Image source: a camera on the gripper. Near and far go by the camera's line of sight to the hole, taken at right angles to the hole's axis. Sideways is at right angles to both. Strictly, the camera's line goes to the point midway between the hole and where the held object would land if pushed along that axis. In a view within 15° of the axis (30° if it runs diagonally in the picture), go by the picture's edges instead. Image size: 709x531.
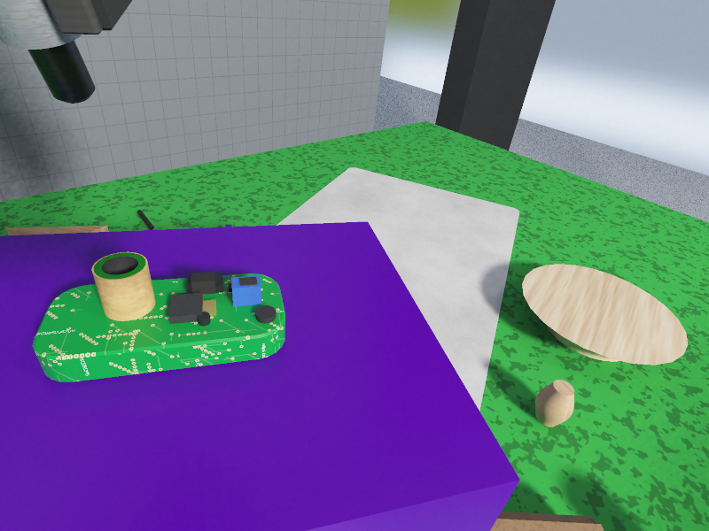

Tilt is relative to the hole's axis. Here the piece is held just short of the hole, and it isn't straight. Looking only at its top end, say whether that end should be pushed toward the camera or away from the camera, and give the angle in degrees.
Away from the camera, 14°
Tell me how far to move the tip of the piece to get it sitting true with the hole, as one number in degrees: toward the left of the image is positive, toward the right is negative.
11°
